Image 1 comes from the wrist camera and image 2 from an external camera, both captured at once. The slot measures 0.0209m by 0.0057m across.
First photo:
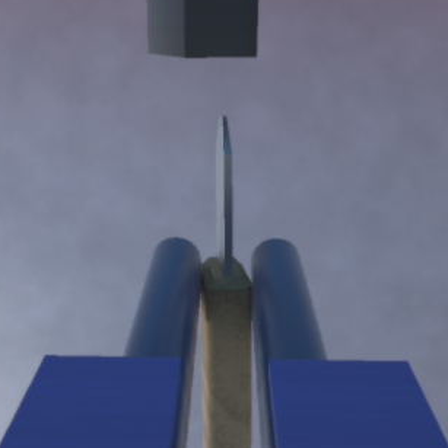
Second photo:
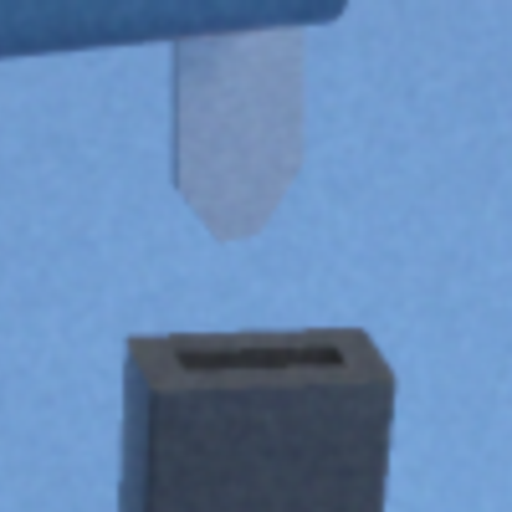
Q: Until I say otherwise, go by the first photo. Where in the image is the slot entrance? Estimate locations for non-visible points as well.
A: (198, 55)

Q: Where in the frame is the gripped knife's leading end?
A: (223, 115)

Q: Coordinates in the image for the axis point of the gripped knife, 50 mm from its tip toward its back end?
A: (225, 316)

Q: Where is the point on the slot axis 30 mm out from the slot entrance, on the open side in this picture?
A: (198, 184)

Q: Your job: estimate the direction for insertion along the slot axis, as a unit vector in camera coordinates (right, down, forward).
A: [0.01, -0.95, -0.31]

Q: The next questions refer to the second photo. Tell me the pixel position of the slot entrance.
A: (260, 358)

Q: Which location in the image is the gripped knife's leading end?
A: (237, 237)

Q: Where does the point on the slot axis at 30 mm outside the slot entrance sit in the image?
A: (276, 121)

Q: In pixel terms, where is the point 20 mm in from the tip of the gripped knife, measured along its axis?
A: (238, 76)

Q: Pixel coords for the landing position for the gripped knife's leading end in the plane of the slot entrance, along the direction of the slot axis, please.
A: (230, 341)

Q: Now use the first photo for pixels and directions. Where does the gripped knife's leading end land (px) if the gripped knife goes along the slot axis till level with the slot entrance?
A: (224, 55)

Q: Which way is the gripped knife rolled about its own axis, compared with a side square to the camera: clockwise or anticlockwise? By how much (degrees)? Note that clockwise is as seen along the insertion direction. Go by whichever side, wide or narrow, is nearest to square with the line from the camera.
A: clockwise, 7 degrees

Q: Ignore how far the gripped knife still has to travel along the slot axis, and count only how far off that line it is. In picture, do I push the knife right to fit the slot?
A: No

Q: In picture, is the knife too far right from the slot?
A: Yes

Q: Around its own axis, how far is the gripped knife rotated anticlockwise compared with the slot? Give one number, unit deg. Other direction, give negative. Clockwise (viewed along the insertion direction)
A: 14

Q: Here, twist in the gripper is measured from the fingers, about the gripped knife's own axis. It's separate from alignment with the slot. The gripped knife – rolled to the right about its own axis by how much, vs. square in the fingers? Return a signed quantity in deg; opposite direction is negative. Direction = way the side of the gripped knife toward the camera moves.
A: 7

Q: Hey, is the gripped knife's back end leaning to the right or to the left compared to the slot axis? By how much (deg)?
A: right, 1 degree

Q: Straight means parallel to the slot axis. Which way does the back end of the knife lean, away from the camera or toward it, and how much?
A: Toward the camera, 3 degrees.

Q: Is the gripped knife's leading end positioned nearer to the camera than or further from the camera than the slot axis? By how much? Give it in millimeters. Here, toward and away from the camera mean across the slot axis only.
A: nearer, 0.6 mm

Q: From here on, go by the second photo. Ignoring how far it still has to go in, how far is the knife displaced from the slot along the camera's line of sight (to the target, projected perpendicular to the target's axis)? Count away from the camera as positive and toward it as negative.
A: +4.4 mm

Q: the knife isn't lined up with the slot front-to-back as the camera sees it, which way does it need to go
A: forward, toward the camera
